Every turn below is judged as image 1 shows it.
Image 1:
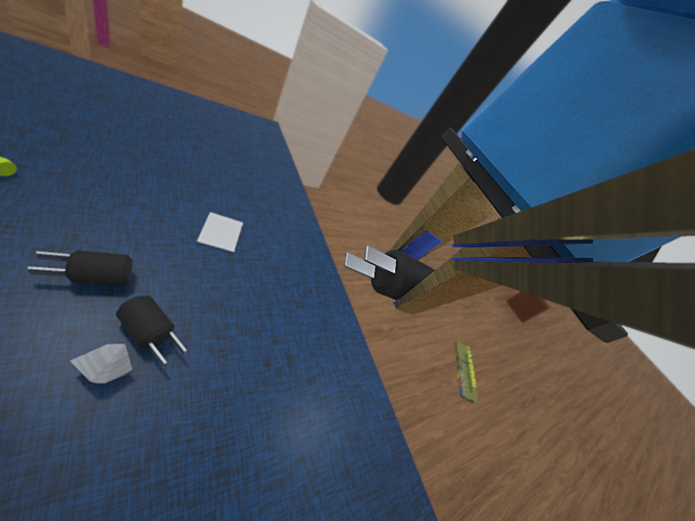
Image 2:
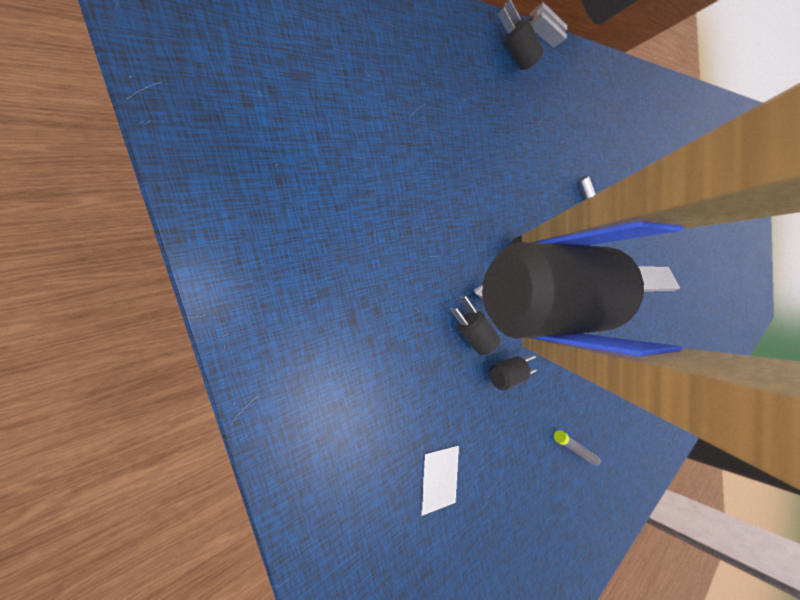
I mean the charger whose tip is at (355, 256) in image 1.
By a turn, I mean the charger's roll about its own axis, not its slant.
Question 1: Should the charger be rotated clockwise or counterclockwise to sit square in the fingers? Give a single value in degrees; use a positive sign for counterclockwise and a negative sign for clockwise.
24
